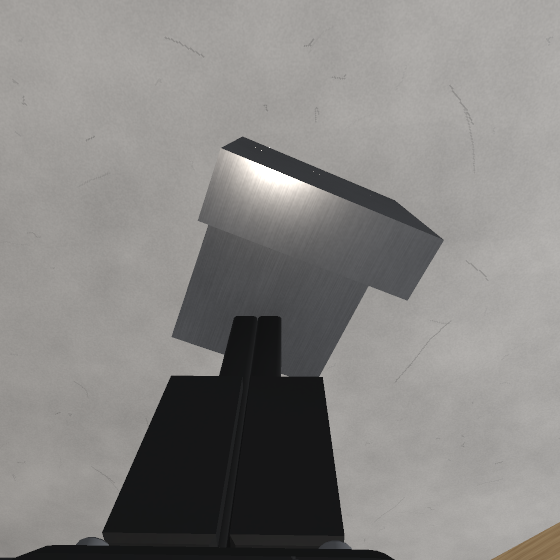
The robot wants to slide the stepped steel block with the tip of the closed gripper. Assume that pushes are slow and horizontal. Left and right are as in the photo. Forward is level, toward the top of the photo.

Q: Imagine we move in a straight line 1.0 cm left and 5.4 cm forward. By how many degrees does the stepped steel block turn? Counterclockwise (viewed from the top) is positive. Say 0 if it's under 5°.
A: -16

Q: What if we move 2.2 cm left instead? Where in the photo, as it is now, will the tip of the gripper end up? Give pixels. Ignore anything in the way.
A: [198, 331]
